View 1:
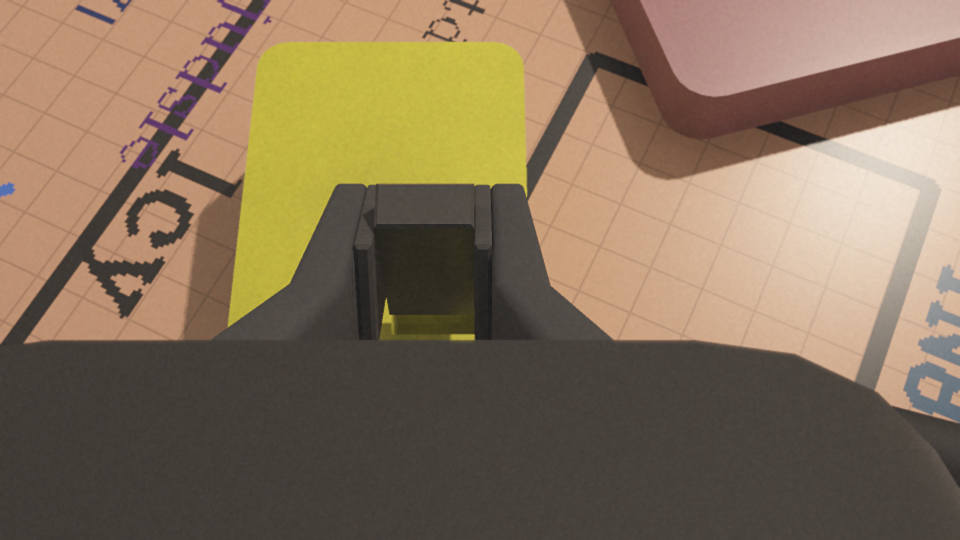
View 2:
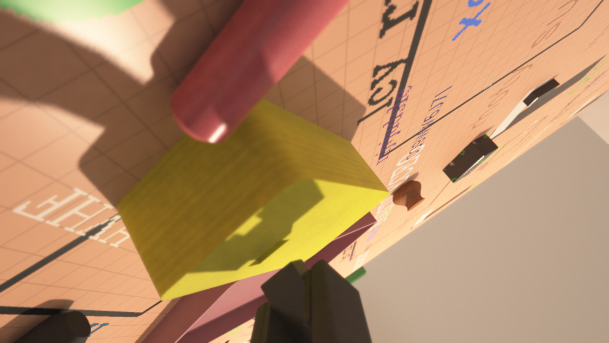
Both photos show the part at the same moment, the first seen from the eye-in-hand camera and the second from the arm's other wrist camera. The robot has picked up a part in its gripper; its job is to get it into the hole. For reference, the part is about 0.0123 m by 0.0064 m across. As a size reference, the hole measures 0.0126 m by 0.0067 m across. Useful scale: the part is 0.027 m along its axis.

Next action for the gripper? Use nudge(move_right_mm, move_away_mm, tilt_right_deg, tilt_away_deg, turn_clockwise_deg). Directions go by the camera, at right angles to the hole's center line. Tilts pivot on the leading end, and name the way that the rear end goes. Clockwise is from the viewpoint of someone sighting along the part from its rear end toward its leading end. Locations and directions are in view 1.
nudge(-0.1, 0.0, 0, 0, 0)
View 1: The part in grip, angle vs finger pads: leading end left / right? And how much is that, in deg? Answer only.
0.0 degrees
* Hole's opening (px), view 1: (433, 314)
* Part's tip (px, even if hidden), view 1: (432, 296)
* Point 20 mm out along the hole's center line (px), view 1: (428, 253)
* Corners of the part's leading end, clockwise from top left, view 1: (393, 279), (471, 279), (471, 313), (392, 313)
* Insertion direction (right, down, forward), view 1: [0.00, 0.44, 0.90]
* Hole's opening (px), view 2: (268, 252)
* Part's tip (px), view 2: (280, 271)
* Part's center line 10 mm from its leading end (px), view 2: (300, 303)
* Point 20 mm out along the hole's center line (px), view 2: (307, 315)
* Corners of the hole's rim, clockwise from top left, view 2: (247, 267), (278, 240), (290, 239), (259, 264)
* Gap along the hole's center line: 6.3 mm
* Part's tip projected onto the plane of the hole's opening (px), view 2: (268, 253)
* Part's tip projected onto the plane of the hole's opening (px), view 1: (434, 313)
